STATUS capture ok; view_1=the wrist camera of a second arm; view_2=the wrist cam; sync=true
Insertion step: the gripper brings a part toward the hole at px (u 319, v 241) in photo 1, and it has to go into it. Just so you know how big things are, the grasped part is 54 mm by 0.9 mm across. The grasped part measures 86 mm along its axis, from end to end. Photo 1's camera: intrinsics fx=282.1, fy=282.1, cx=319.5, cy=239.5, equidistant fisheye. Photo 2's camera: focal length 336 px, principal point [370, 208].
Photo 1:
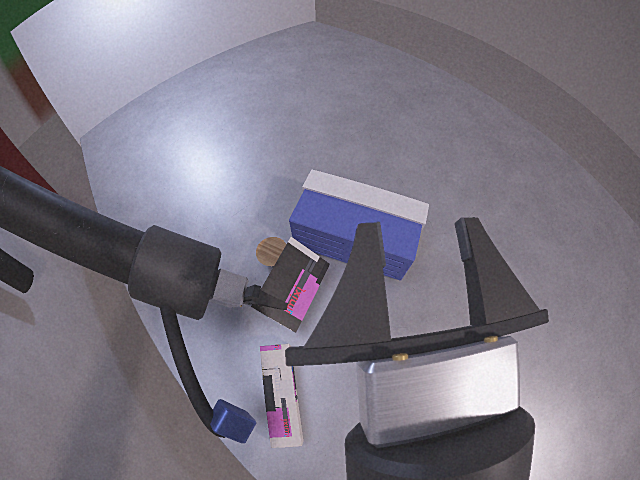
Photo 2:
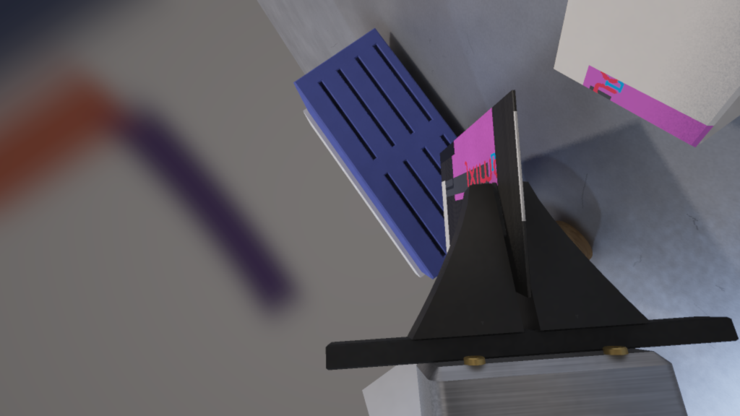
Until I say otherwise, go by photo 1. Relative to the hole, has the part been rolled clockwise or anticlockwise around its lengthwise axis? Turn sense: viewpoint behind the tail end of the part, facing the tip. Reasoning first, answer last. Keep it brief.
Across its tip, its midline runs from [292, 237] to [329, 263]
Matched to the hole, that would run from [290, 242] to [332, 259]
So it's rolled about 31° clockwise
Answer: Clockwise
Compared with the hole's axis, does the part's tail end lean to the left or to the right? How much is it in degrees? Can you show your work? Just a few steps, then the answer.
Tip at [310, 250]
50 mm back along its center line: [290, 289]
If it were straight, that would be at [293, 291]
The difference has a component of 3.4 px to the left
At about 0.97 px/mm, that's 3.4 / 0.97 = 3.5 mm
Its tail end leans asin(3.5 / 50) = 4° that way, so its tip points to the right
Answer: Left, 4 degrees
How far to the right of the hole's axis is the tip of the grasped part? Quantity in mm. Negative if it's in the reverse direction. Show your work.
Tip at [310, 250], hole at [319, 241]
Gap along the axis ≈ 13.2 mm
Pushed straight in, it lands at [315, 240]
Its miss has a component of 4.3 px to the left
Scale that way ≈ 0.9 px/mm
Offset = 4.3 / 0.9 = 4.8 mm
Answer: -4.8
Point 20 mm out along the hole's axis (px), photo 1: [312, 257]
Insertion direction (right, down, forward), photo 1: [0.35, -0.82, 0.45]
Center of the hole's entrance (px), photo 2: [433, 200]
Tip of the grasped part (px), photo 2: [444, 205]
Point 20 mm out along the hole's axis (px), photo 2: [440, 196]
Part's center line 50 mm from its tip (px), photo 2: [476, 200]
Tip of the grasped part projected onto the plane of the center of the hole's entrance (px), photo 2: [439, 208]
